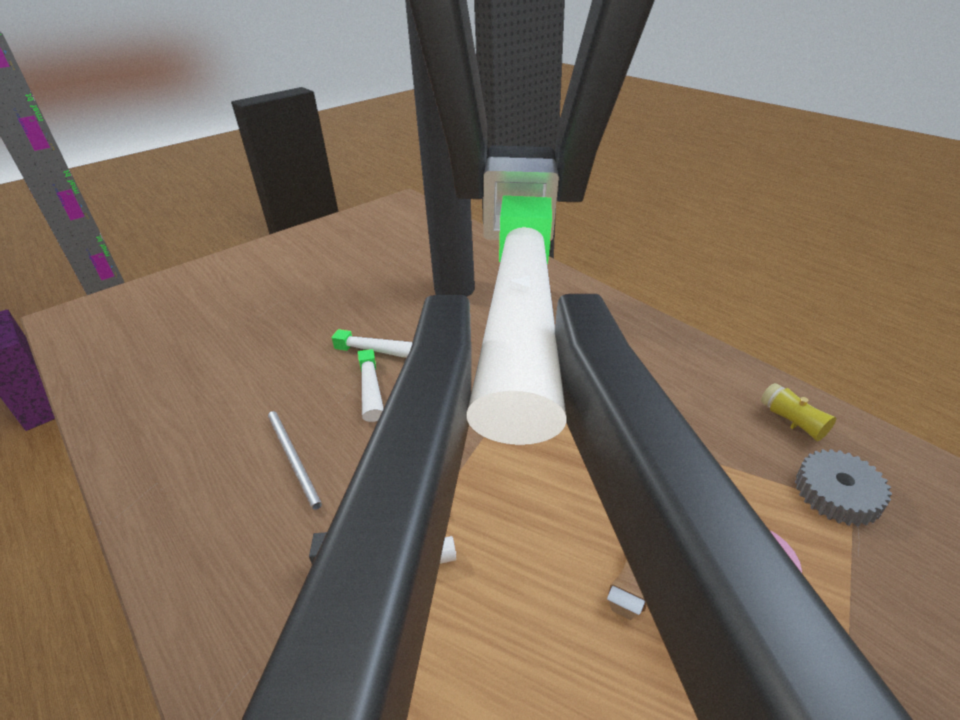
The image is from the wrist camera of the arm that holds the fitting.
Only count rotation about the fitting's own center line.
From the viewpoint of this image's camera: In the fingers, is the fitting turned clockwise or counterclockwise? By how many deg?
0 degrees
